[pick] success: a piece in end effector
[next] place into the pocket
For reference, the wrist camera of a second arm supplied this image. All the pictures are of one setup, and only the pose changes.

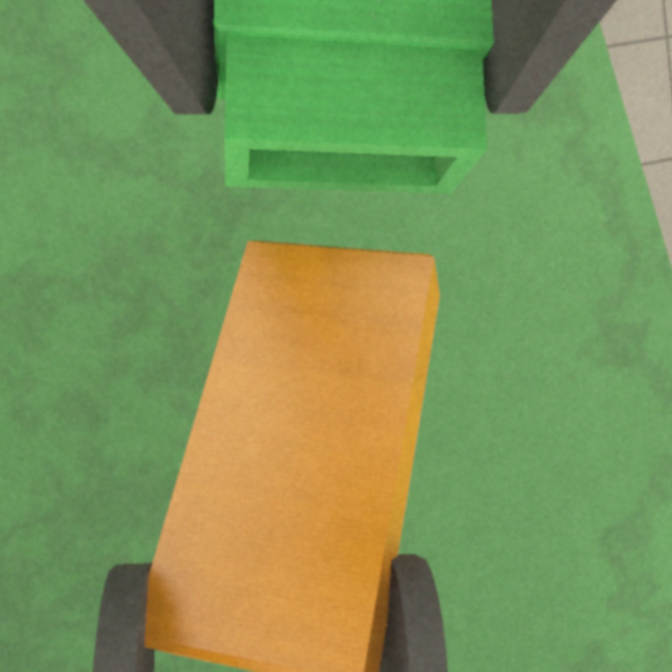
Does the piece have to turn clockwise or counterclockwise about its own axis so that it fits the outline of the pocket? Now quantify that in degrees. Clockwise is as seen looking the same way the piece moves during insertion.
19° clockwise
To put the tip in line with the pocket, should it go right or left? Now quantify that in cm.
0.06 cm right
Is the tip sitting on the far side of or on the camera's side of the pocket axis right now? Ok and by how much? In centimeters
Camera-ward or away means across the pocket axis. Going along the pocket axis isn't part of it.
0.83 cm to the far side
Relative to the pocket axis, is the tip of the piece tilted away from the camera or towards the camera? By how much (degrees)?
15° away
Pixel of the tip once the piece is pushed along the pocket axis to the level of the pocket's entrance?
[345, 189]

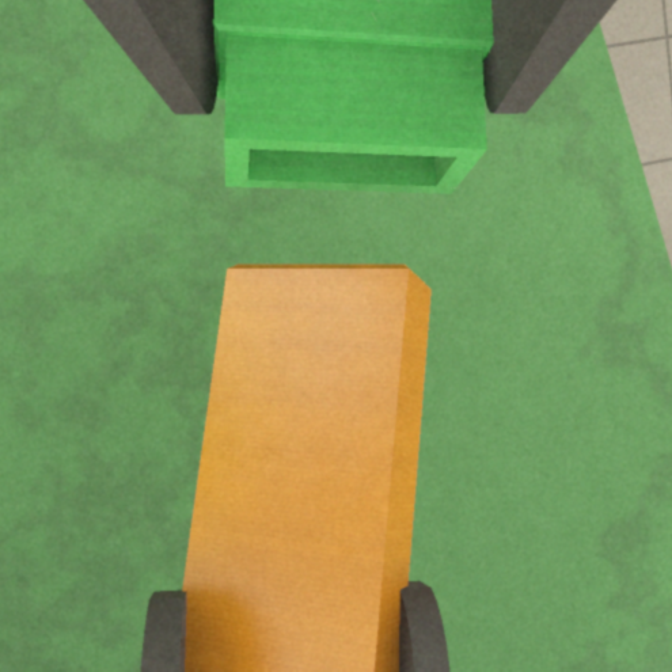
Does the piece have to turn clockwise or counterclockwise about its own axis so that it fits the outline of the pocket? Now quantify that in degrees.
29° clockwise
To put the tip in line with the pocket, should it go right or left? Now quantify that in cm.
0.27 cm right
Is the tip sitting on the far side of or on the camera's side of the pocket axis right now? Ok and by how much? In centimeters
0.60 cm to the far side
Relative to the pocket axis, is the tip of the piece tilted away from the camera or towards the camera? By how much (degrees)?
1° away
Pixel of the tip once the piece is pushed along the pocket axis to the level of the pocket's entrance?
[329, 184]

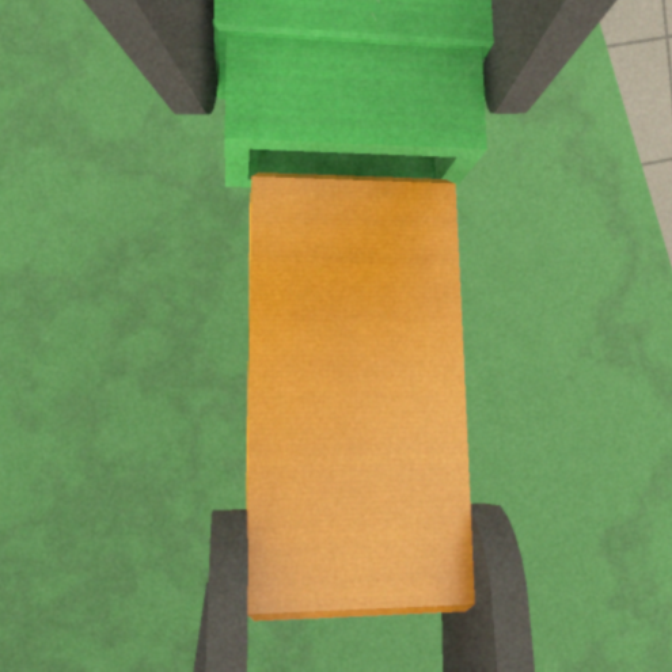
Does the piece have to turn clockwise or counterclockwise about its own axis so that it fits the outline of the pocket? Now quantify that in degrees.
0°
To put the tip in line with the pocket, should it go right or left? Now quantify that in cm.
0.00 cm
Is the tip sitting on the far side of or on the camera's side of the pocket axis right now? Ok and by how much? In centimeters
0.00 cm
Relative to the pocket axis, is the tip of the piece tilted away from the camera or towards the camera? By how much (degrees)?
0°
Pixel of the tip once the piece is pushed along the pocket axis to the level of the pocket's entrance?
[349, 168]

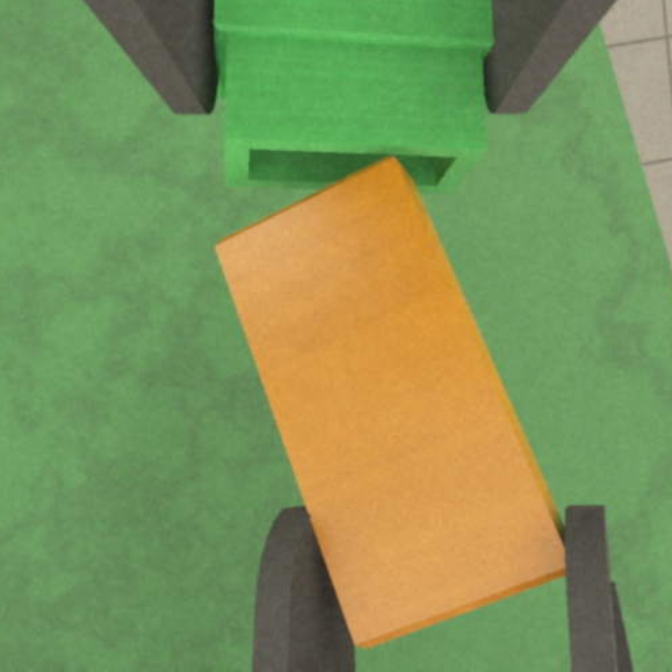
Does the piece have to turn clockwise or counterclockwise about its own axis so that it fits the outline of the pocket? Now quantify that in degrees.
26° clockwise
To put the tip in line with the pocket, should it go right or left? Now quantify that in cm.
0.47 cm right
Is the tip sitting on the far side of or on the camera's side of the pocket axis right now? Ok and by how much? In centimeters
0.07 cm to the far side
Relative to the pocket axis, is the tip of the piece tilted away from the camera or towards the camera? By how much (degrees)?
5° away
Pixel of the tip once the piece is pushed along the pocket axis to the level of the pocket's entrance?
[314, 171]

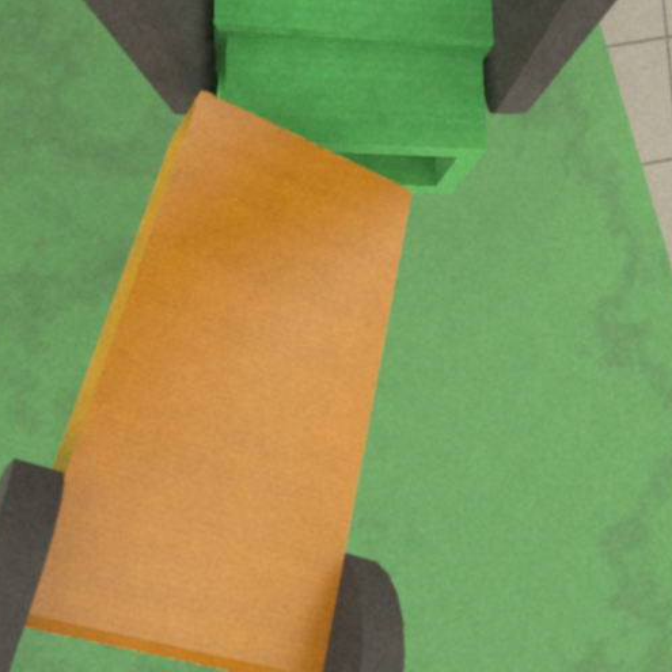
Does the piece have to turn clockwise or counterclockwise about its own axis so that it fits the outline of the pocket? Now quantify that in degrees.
19° counterclockwise
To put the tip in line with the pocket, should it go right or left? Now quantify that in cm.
0.67 cm right
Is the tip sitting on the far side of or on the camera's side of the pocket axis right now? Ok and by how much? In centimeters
1.43 cm to the camera's side
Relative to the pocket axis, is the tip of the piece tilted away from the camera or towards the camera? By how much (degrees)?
14° away
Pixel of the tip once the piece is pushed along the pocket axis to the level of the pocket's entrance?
[293, 124]
